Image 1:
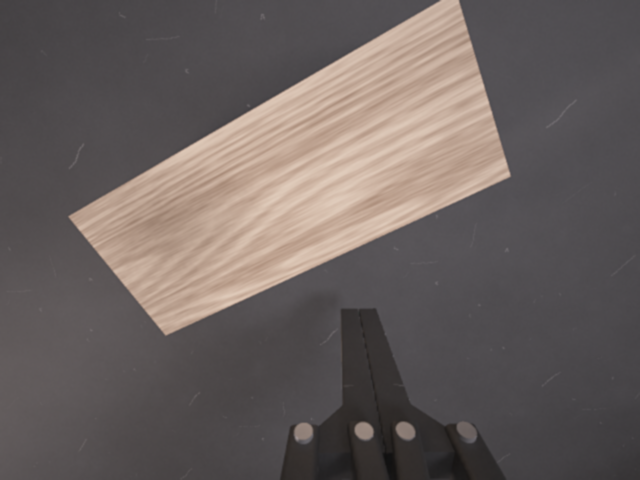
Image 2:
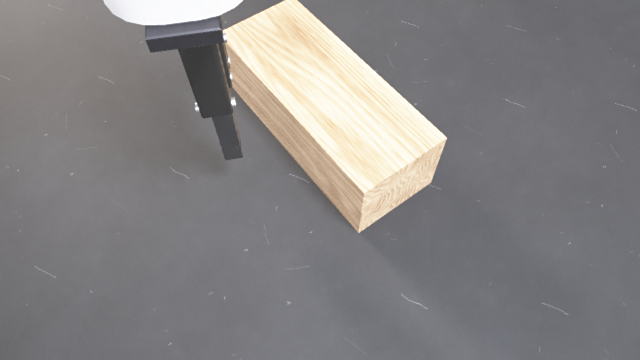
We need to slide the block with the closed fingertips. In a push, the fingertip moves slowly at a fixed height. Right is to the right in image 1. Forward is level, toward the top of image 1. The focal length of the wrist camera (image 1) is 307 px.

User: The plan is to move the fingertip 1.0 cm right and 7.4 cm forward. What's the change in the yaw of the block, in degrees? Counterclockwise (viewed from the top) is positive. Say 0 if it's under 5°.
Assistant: 24
